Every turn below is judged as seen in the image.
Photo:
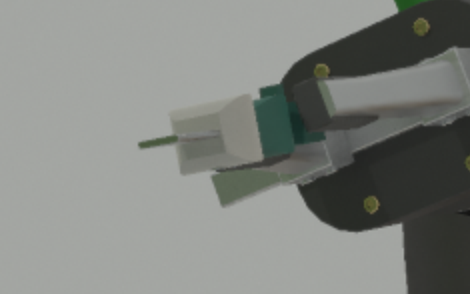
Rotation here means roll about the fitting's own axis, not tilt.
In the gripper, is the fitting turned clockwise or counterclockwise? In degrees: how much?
clockwise, 11 degrees
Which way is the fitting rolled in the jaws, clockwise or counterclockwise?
clockwise
